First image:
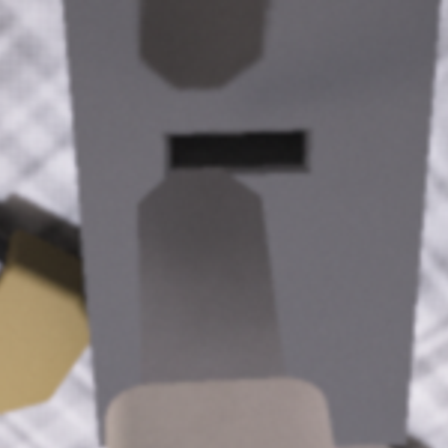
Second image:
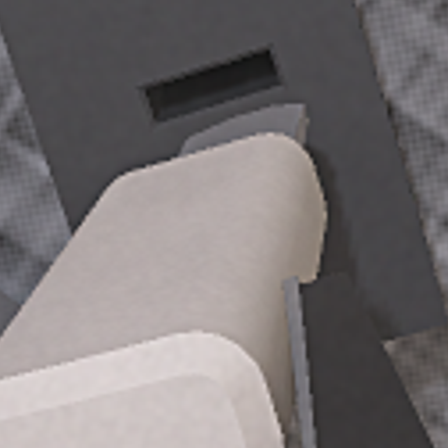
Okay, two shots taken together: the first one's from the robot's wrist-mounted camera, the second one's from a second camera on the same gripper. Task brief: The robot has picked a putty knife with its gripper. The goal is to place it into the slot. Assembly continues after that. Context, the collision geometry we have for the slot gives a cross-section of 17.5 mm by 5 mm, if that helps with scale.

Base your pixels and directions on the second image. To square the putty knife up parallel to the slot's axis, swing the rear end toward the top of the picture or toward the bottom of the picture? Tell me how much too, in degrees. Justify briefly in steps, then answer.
Tip at x=254, y=116
50 mm back along its center line: x=210, y=218
If it were straight, that would be at x=245, y=234
The difference has a component of 13.9 px toward the top of the picture
At about 9.98 px/mm, that's 13.9 / 9.98 = 1.4 mm
Its rear end leans asin(1.4 / 50) = 2° that way, so its tip points toward the bottom of the picture
Answer: Down, 2°

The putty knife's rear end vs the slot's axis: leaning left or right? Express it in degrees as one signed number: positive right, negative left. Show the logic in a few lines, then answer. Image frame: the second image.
Tip at x=254, y=116
50 mm back along its center line: x=210, y=218
If it were straight, that would be at x=245, y=234
The difference has a component of 35.7 px left
At about 10.31 px/mm, that's 35.7 / 10.31 = 3.5 mm
Its rear end leans asin(3.5 / 50) = 4° that way, so its tip points right
Answer: -4

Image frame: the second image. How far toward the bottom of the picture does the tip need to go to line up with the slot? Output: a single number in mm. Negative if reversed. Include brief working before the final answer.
Tip at x=254, y=116, slot at x=212, y=88
Gap along the axis ≈ 10.4 mm
Pushed straight in, it lands at x=255, y=98
Its miss has a component of 8.3 px toward the bottom of the picture
Scale that way ≈ 7.48 px/mm
Offset = 8.3 / 7.48 = 1.1 mm
Answer: -1.1
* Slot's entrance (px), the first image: x=237, y=152
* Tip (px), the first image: x=196, y=172
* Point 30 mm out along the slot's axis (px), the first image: x=238, y=278
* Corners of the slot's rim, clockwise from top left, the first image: x=168, y=136, x=306, y=132, x=305, y=168, x=170, y=171
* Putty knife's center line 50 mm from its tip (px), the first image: x=217, y=439
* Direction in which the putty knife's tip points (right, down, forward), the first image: [0.01, -0.67, 0.74]
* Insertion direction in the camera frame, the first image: [0.07, -0.64, 0.77]
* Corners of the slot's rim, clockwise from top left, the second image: x=143, y=90, x=269, y=50, x=281, y=86, x=155, y=125
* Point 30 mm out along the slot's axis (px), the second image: x=201, y=143
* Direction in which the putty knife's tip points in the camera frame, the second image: [0.24, -0.18, 0.95]
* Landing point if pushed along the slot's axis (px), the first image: x=198, y=132

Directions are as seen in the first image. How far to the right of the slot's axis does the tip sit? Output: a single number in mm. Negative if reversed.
-5.1

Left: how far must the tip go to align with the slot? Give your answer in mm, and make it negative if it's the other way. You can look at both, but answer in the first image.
-5.1
